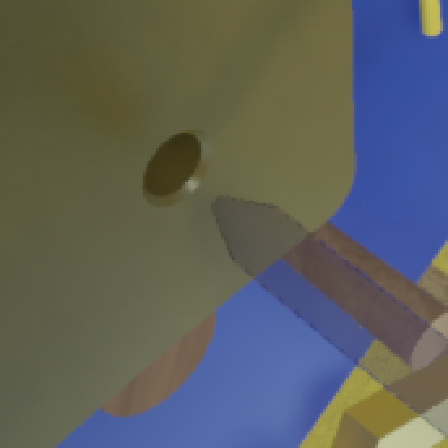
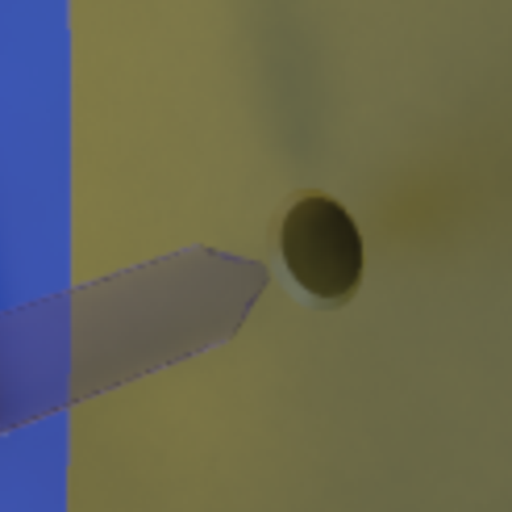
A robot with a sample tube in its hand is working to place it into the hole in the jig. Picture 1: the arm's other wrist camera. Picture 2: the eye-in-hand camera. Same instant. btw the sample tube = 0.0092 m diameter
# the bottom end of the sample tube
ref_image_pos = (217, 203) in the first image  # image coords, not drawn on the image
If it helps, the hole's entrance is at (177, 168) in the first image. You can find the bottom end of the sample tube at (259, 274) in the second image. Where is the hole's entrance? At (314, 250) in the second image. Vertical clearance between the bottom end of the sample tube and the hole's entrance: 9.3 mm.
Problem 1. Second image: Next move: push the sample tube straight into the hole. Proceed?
Yes. It's lined up and straight, so slide it straight in.
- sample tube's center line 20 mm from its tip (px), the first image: (318, 285)
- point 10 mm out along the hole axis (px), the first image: (221, 205)
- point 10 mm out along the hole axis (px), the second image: (253, 274)
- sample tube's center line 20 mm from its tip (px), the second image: (117, 329)
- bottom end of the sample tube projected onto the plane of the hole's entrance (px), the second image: (316, 251)
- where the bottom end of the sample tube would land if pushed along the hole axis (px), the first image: (176, 169)
